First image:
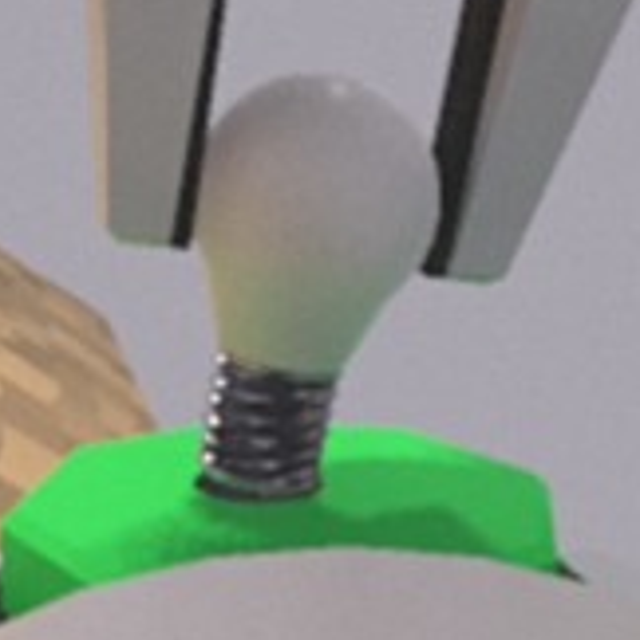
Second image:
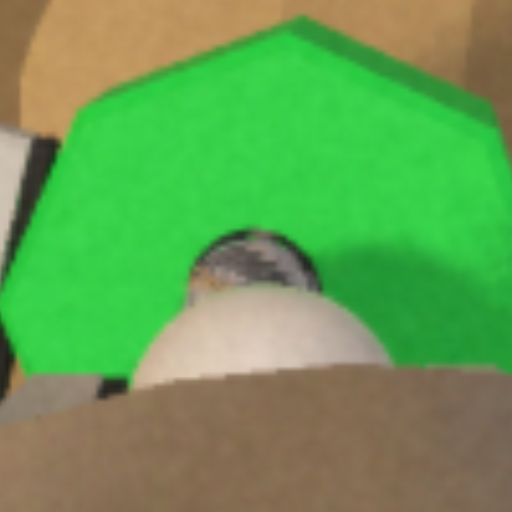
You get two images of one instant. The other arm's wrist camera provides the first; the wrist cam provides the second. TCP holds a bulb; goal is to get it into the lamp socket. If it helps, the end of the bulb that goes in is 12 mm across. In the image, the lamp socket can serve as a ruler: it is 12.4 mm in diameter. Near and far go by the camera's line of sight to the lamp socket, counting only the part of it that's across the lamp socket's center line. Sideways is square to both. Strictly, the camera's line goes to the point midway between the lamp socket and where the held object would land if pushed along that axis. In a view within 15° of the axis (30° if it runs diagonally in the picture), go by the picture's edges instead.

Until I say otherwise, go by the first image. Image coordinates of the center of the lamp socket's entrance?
(258, 482)

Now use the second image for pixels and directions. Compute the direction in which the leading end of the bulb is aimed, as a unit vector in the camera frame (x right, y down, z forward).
[-0.02, -0.38, 0.92]

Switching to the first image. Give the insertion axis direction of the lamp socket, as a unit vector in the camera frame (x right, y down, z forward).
[0.00, 0.94, 0.35]

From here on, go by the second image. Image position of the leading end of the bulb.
(250, 298)

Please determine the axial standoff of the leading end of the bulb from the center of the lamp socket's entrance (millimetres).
1 mm

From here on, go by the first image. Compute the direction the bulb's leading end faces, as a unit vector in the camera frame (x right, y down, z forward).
[-0.18, 0.89, 0.43]

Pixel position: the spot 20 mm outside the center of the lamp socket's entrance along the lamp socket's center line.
(259, 268)

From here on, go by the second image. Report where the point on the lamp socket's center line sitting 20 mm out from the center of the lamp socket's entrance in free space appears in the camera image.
(225, 358)

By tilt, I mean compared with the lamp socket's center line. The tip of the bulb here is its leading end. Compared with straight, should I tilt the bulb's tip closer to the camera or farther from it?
Farther from the camera.

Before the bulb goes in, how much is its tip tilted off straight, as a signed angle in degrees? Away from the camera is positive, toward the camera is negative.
-3°

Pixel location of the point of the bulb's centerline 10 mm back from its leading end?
(256, 342)

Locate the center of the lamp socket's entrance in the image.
(254, 295)

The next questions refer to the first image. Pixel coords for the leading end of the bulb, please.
(256, 469)

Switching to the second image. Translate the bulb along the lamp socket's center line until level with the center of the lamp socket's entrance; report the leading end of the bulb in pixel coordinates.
(252, 294)

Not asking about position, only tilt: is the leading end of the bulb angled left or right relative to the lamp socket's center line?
left

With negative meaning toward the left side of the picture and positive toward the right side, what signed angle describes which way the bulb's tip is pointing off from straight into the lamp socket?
-11°

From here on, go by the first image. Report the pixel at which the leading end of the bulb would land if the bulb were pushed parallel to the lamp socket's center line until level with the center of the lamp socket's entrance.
(256, 481)

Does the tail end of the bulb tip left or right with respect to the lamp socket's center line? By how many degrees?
right, 11°

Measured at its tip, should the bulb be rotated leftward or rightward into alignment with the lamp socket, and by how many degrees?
Rightward, 11°
